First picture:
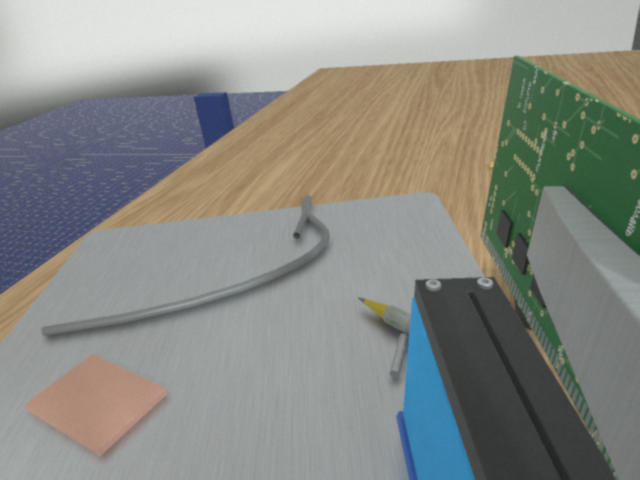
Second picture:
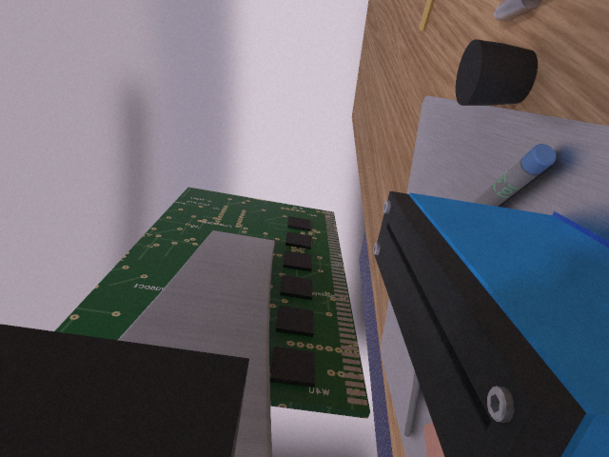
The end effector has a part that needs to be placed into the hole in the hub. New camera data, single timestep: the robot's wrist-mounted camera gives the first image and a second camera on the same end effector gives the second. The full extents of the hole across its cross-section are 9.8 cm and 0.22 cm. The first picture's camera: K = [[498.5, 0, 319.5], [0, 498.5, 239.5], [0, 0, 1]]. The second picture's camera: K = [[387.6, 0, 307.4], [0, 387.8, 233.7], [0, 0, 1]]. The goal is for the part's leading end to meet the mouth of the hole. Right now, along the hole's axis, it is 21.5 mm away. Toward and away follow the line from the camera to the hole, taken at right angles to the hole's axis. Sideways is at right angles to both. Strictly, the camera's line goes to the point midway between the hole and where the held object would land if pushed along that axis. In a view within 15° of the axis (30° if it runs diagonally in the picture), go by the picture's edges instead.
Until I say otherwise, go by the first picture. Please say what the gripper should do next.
It's lined up and straight, so slide it straight in.
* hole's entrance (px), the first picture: (522, 394)
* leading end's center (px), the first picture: (536, 332)
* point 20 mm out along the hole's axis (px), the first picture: (536, 337)
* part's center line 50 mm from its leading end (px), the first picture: (589, 143)
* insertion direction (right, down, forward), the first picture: [0.02, 0.87, 0.49]
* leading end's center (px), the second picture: (344, 274)
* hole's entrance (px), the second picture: (417, 285)
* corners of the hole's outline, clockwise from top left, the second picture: (388, 224), (485, 411), (481, 420), (387, 229)
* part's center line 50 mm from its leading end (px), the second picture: (170, 247)
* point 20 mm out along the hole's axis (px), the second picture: (349, 275)
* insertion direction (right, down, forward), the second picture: [0.99, 0.15, 0.05]
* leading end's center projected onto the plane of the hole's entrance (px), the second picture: (416, 285)
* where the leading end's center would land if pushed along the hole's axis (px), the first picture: (521, 393)
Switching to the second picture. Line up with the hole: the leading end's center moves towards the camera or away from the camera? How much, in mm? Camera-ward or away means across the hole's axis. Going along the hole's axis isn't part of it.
0 mm
